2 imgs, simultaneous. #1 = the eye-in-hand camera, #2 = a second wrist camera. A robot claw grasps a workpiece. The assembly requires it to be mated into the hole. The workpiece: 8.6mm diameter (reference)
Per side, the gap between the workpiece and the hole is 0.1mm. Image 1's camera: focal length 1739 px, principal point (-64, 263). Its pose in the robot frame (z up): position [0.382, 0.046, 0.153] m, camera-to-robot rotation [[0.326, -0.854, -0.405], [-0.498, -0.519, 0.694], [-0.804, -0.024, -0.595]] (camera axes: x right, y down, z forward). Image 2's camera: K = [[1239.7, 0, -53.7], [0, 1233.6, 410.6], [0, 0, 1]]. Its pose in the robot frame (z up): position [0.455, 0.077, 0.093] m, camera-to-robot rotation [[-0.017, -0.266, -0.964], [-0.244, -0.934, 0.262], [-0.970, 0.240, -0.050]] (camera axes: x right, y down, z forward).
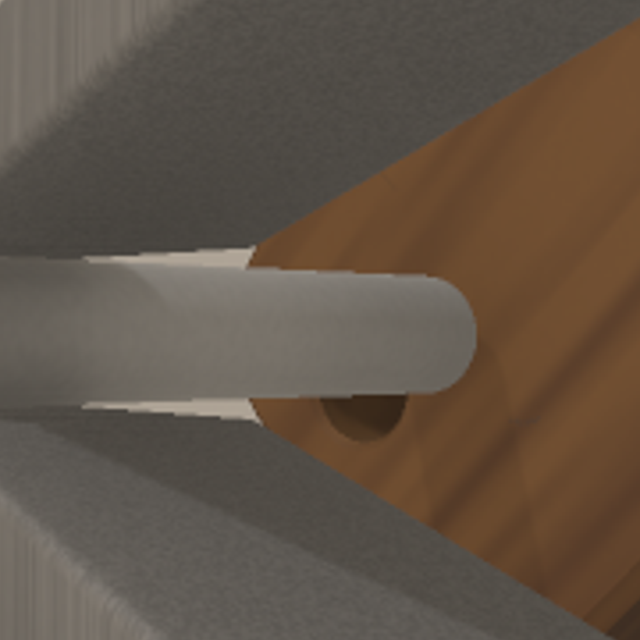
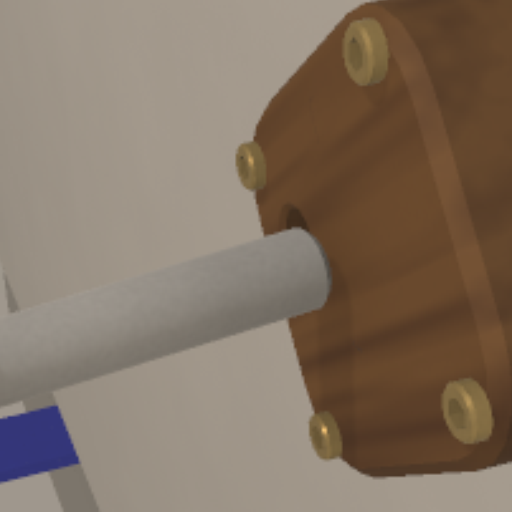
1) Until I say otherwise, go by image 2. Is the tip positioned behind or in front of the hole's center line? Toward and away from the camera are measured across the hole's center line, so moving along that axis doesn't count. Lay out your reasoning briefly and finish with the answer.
Image 2: tip at (314, 266), hole at (296, 248)
Image 1: tip at (430, 334), hole at (356, 386)
Let g be the gap along the axis, d the offset away from image 2's camera, and s the offset downward in image 2
s ≈ 2.2 mm
In image 2 it looks -1.3 mm out along the axis: 0.94 g + 0.34 d = -1.3
In image 1 it looks -3.6 mm across the axis (down is positive): 0.59 d + 0.81 s = -3.6
Solving: g = 1.9 mm, d = -9.1 mm
Final answer: in front
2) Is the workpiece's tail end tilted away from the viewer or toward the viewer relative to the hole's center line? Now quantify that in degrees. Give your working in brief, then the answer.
Tip at (314, 266)
30 mm back along its center line: (36, 351)
If it were straight, that would be at (28, 335)
The difference has a component of 3.0 px toward the viewer
At about 1.31 px/mm, that's 3.0 / 1.31 = 2.3 mm
Its tail end leans asin(2.3 / 30) = 4° that way, so its tip points away from the viewer
Final answer: toward, 4°
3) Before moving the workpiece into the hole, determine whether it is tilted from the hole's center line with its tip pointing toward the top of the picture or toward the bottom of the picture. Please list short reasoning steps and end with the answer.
Tip at (314, 266)
30 mm back along its center line: (36, 351)
If it were straight, that would be at (28, 335)
The difference has a component of 16.6 px toward the bottom of the picture
At about 10.03 px/mm, that's 16.6 / 10.03 = 1.7 mm
Its tail end leans asin(1.7 / 30) = 3° that way, so its tip points toward the top of the picture
Final answer: up
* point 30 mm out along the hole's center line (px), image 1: (66, 393)
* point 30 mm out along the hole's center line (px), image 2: (30, 313)
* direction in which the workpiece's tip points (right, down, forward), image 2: [0.95, -0.30, 0.12]
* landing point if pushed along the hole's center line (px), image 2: (332, 261)
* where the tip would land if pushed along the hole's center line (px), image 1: (447, 334)
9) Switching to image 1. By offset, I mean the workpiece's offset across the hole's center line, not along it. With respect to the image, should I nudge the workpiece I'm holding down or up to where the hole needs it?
down
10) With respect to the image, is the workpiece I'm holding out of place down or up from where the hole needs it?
up
